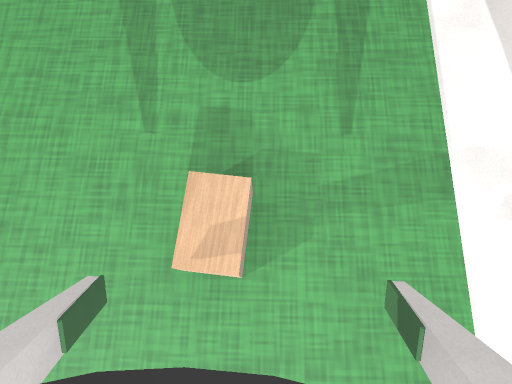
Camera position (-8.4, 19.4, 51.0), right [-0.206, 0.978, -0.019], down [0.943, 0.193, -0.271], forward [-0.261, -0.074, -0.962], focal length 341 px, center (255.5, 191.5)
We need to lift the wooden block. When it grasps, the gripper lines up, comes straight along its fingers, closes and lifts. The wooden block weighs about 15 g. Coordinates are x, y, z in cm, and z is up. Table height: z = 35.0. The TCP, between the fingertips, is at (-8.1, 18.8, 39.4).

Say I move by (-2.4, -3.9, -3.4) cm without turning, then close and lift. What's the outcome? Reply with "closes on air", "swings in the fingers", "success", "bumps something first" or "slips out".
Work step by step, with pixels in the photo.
Open fingertips: (75, 216) and (277, 218)
Their height above the table: 1.0 cm
Way in: clear.
The fingers overlap it by 1.7 cm from their tips.
Width at the pads: 2.6 cm
Once gripped, the pads press on it head-on.
Weight: about 15 g
Center of mass: (216, 226)
The pads can hold that.
Answer: success
